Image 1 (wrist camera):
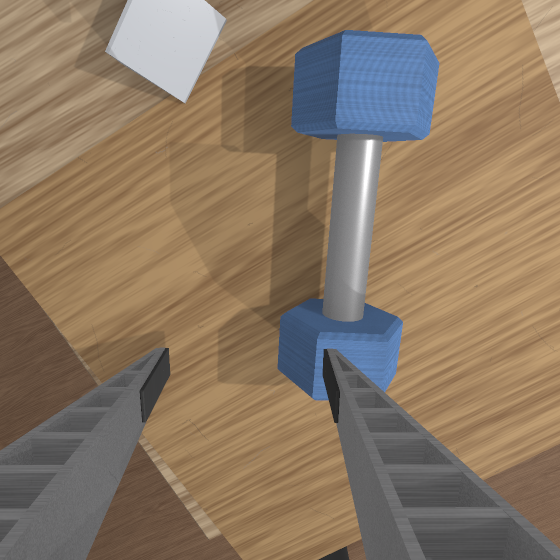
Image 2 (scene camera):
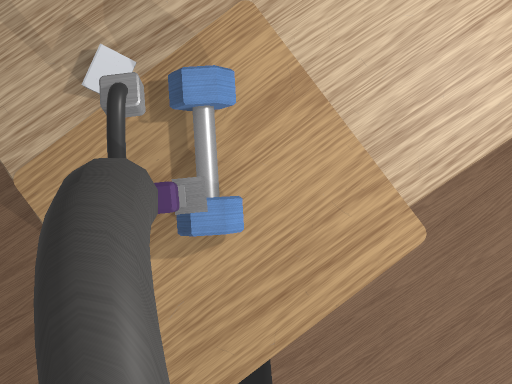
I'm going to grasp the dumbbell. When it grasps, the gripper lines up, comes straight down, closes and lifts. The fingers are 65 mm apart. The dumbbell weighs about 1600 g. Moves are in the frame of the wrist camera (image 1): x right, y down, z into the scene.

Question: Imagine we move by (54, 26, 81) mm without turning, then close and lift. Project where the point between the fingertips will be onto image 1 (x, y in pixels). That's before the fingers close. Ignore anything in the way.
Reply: (342, 376)

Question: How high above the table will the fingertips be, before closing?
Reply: 29 mm

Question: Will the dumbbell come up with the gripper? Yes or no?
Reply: No
